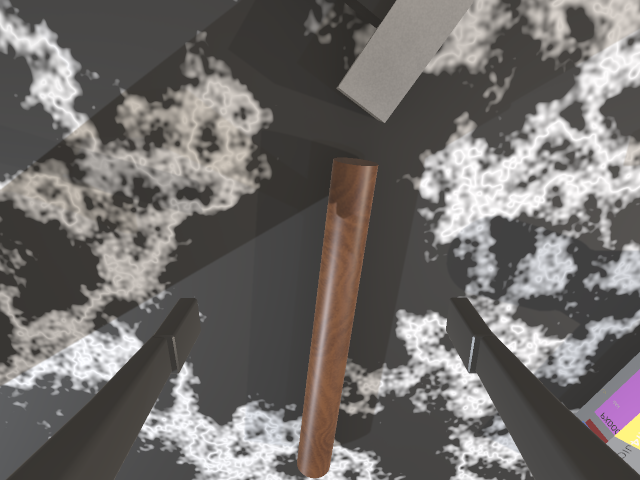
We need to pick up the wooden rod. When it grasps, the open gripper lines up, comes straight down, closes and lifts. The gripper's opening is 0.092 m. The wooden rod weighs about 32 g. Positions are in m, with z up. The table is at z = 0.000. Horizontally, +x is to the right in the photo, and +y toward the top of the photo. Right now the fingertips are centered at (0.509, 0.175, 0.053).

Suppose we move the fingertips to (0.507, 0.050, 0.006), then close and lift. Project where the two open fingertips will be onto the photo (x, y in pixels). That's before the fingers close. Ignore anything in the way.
(240, 456) and (394, 456)

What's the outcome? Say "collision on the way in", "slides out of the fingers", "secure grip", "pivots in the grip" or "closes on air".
secure grip
